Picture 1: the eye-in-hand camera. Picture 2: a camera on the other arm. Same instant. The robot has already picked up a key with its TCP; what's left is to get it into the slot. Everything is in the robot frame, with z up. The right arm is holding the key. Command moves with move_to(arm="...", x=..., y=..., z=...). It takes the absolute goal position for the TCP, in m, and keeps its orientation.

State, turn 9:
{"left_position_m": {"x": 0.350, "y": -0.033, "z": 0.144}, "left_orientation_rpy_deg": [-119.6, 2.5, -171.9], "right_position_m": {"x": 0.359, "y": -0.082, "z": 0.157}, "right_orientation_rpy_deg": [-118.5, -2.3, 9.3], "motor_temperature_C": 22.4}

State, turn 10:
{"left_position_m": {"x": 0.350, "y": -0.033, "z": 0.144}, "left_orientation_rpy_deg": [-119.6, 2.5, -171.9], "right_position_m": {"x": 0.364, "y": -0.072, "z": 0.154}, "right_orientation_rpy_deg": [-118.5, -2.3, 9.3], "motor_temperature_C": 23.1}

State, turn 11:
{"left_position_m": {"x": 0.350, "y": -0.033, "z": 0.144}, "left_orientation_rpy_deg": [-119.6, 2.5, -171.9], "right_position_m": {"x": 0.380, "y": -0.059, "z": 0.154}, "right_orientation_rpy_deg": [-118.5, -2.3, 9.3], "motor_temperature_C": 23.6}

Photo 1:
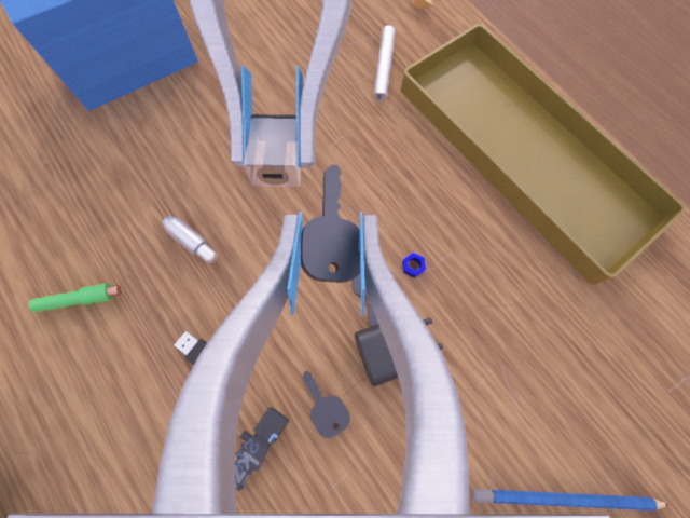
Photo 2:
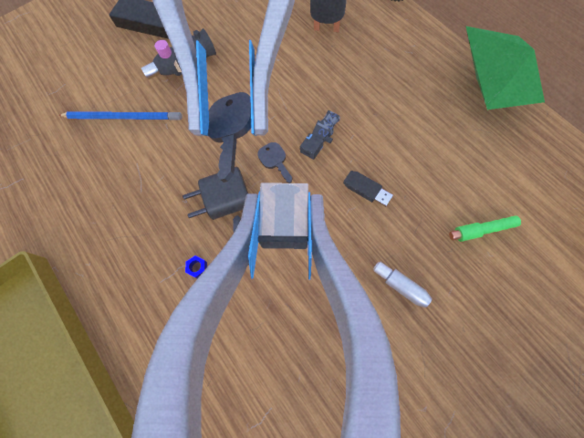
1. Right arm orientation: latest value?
[-118.5, -2.3, 9.3]
